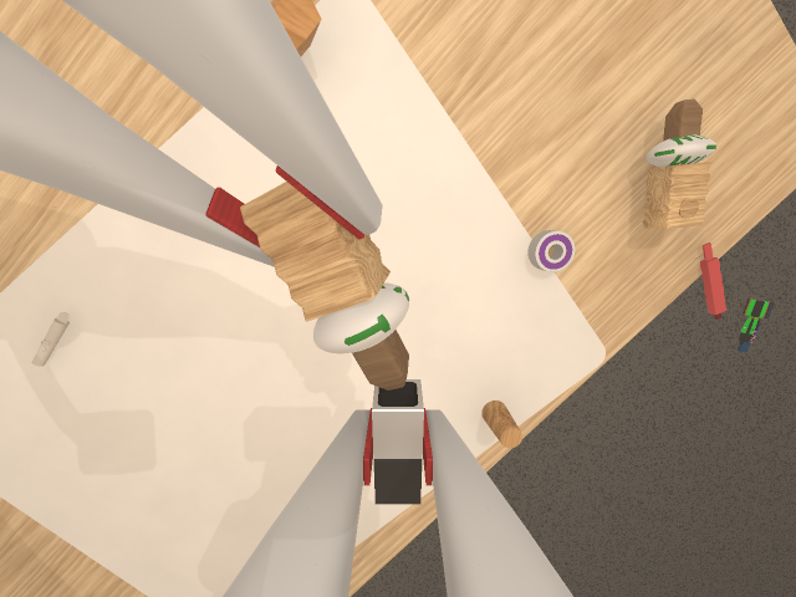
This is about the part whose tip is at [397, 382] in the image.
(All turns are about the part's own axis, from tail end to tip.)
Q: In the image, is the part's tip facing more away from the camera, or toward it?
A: Away
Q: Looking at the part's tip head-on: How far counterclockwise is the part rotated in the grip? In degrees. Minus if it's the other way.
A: -11
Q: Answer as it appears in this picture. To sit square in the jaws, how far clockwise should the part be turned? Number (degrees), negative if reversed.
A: 11
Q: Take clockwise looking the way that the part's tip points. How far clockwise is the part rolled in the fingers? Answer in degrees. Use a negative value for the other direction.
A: -11
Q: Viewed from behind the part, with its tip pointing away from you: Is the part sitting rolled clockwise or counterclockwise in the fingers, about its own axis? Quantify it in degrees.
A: Counterclockwise, 11 degrees
